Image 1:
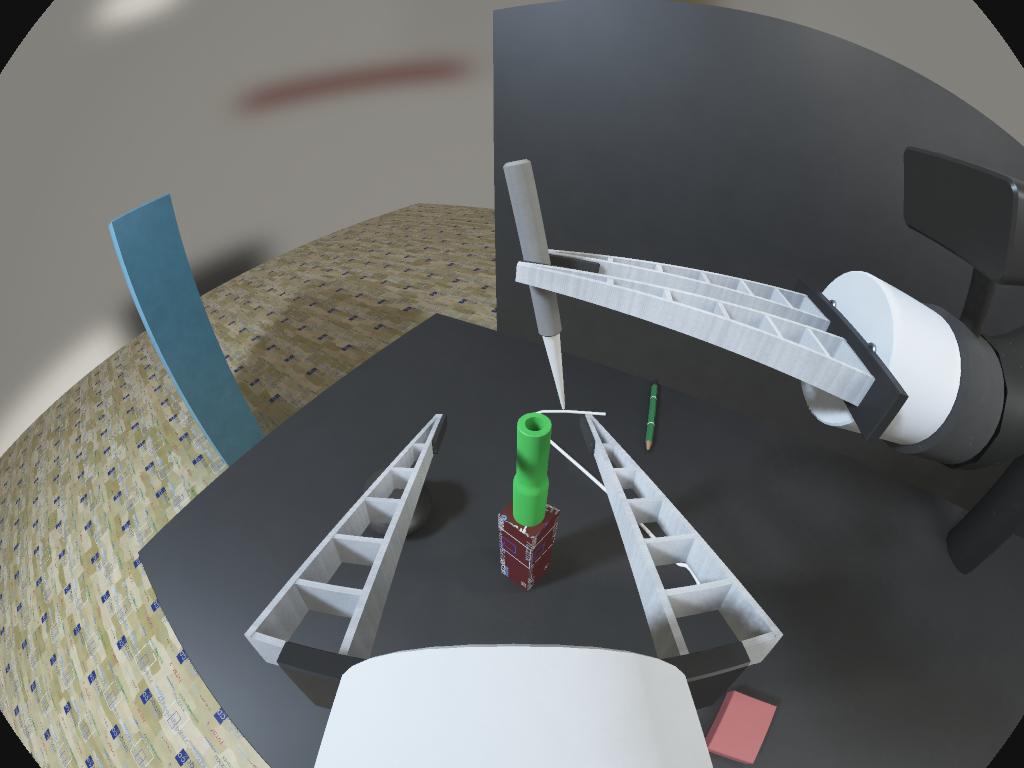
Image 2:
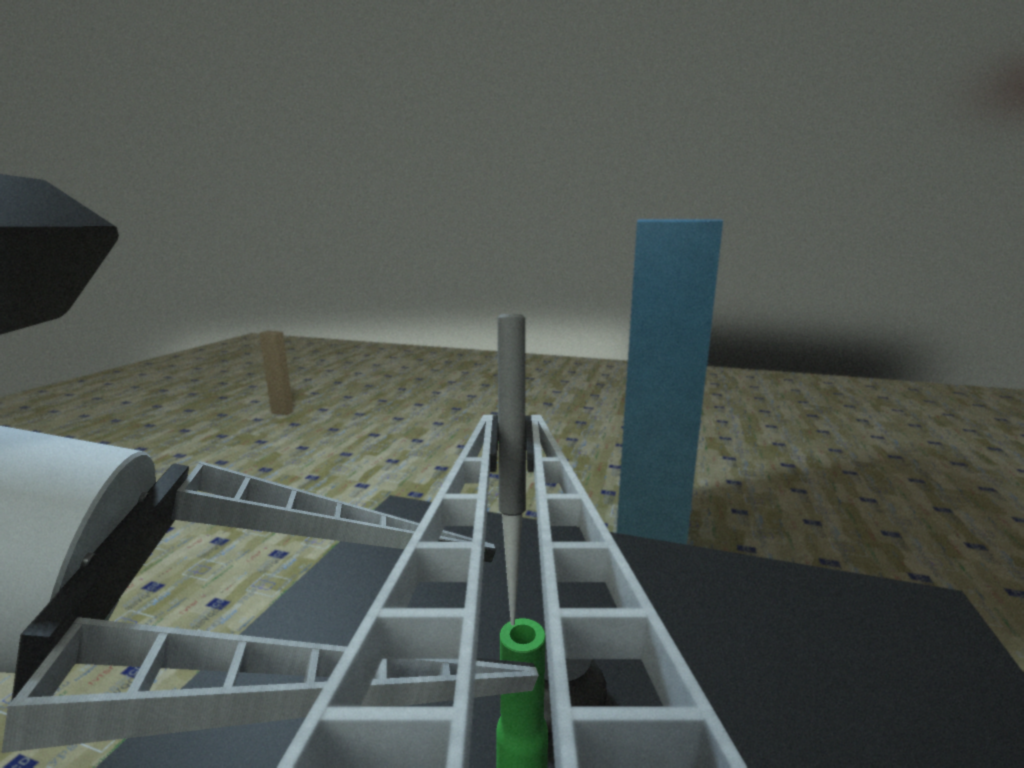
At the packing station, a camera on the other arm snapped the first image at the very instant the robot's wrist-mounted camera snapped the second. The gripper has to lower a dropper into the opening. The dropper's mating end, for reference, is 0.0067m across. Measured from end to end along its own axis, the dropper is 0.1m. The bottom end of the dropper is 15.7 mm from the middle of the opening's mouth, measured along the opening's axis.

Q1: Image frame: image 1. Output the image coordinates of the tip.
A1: (563, 408)
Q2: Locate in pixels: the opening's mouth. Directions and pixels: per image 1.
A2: (534, 423)
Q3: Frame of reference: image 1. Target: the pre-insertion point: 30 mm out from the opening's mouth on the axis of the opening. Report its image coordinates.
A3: (537, 372)
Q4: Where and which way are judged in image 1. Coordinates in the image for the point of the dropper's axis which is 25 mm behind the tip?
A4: (555, 359)
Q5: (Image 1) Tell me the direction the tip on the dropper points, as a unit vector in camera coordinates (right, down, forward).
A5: [0.21, 0.78, 0.59]
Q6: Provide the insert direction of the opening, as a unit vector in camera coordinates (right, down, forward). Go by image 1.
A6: [0.00, 0.77, 0.64]
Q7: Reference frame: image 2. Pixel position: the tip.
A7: (512, 624)
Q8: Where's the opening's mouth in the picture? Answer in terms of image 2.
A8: (522, 634)
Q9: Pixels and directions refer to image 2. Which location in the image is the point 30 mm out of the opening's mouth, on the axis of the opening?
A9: (523, 562)
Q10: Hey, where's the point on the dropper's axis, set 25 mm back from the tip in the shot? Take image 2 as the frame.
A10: (512, 549)
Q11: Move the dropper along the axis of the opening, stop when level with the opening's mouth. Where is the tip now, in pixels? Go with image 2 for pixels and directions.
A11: (512, 662)
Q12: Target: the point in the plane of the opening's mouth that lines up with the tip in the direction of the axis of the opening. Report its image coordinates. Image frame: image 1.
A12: (560, 433)
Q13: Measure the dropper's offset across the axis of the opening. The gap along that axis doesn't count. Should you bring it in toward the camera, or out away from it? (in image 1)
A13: Out away from it
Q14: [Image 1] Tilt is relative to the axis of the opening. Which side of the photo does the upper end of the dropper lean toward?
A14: The left.
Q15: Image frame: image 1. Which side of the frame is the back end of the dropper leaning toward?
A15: Left
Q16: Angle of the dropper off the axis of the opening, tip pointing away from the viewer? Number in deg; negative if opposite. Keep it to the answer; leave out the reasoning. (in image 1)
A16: -1
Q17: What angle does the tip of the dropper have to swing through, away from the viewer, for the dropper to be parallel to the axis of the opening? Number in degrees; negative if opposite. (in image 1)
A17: 1
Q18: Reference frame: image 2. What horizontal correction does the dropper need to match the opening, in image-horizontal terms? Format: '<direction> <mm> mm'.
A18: right 3 mm
